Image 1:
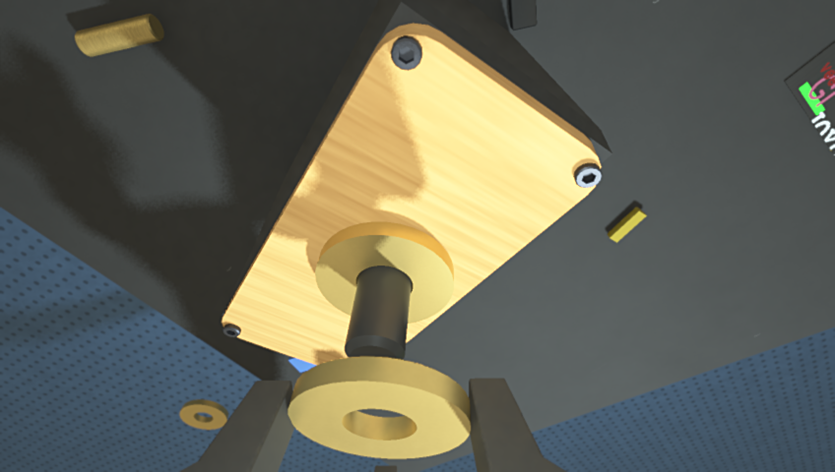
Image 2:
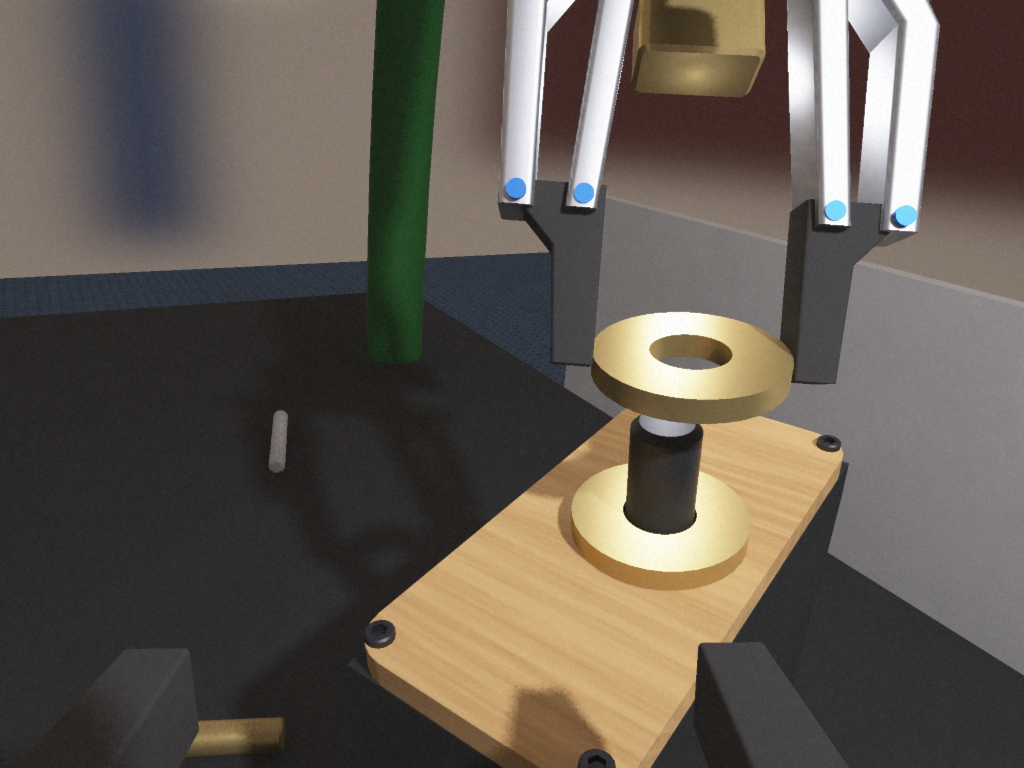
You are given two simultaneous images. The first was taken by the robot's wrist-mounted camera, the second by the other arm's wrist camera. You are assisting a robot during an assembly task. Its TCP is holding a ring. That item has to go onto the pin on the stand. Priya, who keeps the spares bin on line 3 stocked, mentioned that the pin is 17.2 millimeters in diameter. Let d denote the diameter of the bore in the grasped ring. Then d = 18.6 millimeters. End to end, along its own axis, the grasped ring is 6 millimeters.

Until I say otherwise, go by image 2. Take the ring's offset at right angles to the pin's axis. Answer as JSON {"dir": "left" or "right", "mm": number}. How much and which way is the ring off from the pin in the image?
{"dir": "right", "mm": 4}
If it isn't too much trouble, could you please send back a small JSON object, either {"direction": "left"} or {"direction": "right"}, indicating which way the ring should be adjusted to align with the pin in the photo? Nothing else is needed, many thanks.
{"direction": "left"}
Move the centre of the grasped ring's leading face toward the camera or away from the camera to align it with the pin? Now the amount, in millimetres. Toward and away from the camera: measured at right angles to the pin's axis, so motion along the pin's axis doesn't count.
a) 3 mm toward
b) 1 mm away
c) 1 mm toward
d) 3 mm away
c
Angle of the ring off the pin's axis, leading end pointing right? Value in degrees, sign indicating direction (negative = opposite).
0.0
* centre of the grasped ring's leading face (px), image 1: (382, 401)
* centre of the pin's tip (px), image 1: (373, 358)
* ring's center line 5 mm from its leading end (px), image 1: (379, 421)
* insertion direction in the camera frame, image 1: [0.06, -0.69, 0.72]
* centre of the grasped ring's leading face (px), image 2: (688, 374)
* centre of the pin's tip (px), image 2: (667, 421)
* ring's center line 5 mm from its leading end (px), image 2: (690, 355)
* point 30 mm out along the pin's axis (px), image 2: (677, 304)
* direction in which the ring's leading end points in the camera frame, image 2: [0.02, 0.88, 0.47]
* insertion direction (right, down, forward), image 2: [0.02, 0.88, 0.47]
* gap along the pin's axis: 12 mm
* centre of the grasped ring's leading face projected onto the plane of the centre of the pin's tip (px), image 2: (683, 420)
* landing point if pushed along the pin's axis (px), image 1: (387, 358)
